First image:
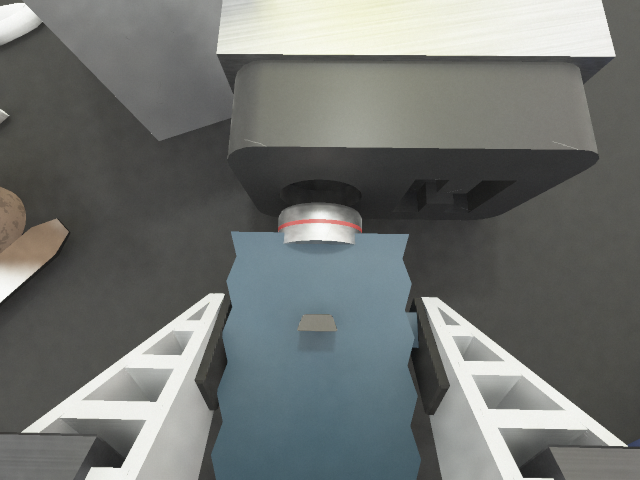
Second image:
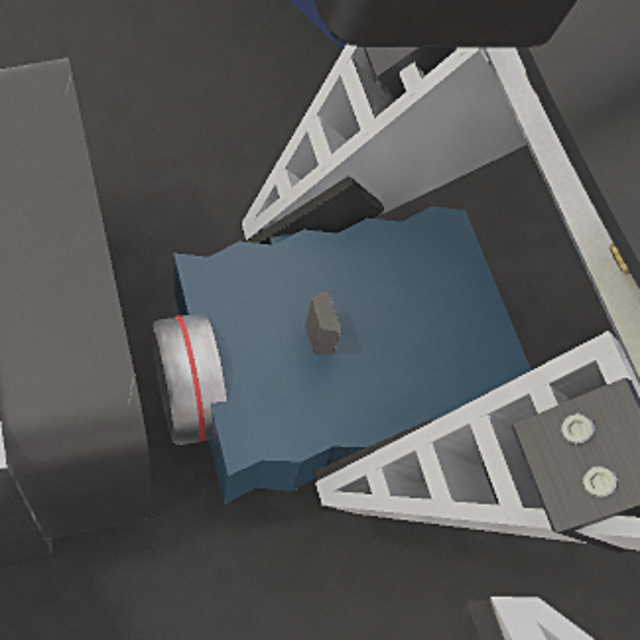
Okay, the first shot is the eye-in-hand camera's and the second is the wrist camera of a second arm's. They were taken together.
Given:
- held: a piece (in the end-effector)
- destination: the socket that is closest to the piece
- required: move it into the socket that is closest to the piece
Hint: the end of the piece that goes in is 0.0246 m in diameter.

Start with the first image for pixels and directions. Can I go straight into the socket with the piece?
Yes. It's lined up and straight, so slide it straight in.
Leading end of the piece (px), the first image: (320, 216)
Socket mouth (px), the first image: (320, 197)
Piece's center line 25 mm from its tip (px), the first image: (318, 301)
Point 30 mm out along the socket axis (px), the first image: (318, 297)
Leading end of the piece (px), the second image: (162, 384)
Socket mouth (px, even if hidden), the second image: (131, 390)
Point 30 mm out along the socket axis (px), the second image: (282, 361)
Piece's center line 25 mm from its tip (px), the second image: (287, 360)
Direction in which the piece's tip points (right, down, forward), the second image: [-0.98, 0.19, -0.05]
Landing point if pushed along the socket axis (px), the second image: (131, 390)
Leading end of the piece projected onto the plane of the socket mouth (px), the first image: (320, 197)
